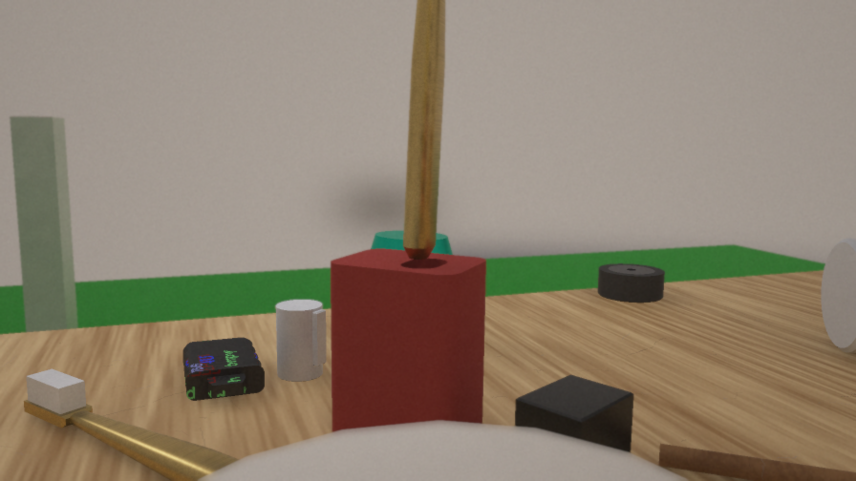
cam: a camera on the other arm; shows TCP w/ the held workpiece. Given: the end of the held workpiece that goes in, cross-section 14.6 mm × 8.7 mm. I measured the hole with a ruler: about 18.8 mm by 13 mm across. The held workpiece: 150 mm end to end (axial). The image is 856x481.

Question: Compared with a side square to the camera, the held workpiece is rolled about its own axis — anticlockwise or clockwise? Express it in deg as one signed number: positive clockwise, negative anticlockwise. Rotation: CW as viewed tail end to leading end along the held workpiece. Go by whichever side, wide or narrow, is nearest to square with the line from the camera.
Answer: +19
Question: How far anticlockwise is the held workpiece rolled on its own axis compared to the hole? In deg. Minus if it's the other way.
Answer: +6
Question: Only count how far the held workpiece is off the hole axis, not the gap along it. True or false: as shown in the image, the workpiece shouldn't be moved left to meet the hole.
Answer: True
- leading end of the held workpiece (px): [418, 257]
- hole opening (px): [424, 263]
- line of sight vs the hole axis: 79°
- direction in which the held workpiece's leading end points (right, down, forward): [-0.05, 0.99, 0.13]
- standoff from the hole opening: 2.3 mm
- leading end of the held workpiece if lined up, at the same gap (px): [424, 256]
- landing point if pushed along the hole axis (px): [418, 264]
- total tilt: 2°
